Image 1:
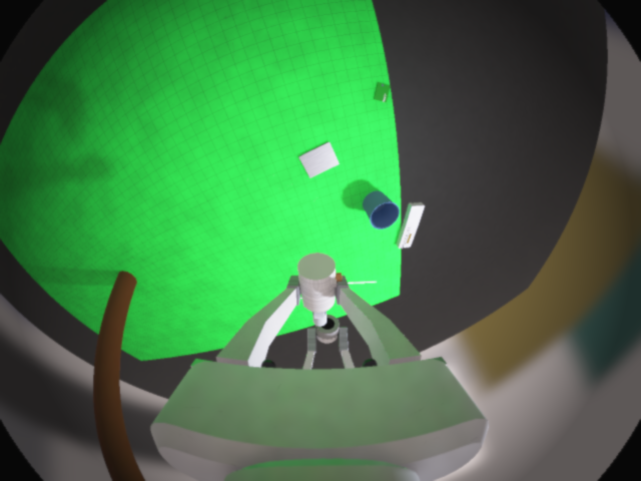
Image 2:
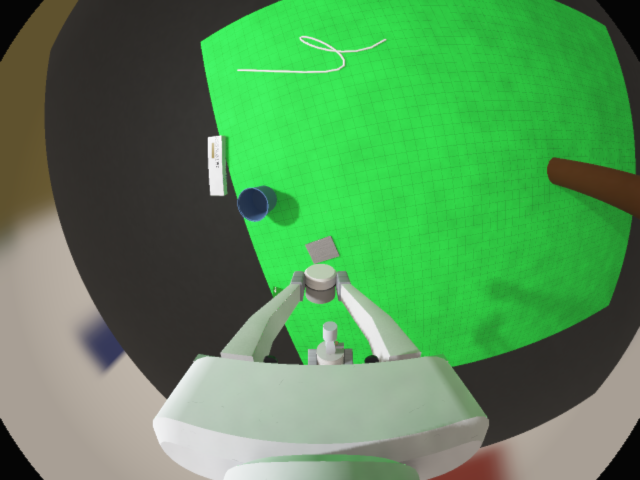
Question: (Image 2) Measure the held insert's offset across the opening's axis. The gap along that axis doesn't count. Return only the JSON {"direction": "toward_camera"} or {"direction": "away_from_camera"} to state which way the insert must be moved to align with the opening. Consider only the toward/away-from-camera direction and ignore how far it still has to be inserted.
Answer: {"direction": "away_from_camera"}

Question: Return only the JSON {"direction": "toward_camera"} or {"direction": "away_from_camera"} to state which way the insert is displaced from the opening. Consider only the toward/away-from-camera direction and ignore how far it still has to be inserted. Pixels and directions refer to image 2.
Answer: {"direction": "toward_camera"}

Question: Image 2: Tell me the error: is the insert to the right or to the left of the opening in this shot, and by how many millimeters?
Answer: To the right, 9.0 millimeters

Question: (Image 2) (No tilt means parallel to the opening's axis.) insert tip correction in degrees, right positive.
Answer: 2
